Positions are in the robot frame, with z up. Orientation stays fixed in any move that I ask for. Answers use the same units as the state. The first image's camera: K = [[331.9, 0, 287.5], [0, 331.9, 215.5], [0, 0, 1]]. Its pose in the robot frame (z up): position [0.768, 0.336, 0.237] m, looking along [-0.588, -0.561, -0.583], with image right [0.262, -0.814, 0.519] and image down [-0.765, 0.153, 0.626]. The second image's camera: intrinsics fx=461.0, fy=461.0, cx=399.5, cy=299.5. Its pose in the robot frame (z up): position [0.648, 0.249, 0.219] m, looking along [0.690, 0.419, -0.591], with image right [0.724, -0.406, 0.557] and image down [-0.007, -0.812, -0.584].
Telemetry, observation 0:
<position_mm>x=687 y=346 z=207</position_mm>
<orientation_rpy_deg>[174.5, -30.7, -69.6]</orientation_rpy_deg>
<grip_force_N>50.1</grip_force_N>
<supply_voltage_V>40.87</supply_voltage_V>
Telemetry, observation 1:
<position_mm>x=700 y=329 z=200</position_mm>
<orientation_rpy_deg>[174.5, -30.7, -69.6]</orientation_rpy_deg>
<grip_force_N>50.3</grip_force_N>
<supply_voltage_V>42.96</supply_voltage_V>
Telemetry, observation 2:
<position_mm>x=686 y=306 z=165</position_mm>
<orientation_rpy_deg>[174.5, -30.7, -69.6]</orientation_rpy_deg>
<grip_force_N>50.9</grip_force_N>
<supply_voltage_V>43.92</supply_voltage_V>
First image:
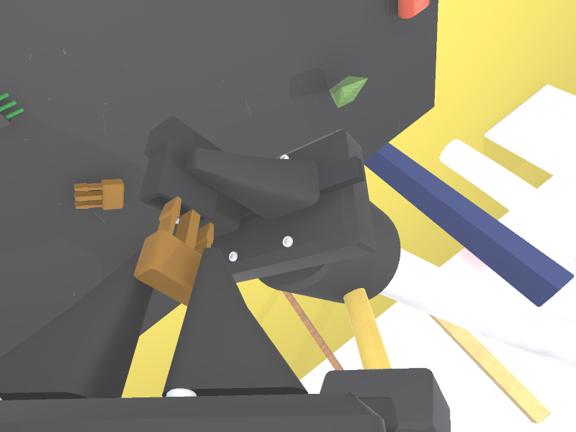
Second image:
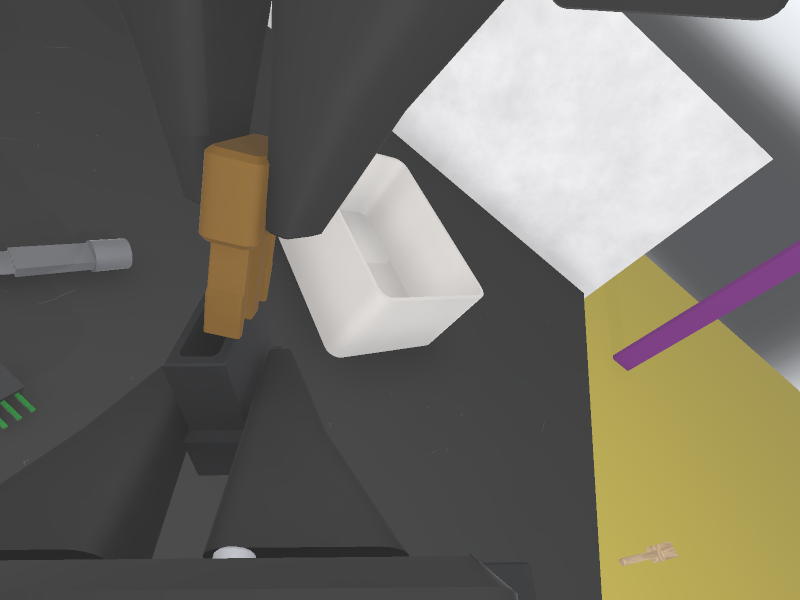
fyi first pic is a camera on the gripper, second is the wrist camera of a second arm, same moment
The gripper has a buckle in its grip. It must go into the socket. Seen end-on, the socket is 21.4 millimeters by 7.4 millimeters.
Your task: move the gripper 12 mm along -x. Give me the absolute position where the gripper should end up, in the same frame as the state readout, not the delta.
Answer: x=674 y=306 z=165
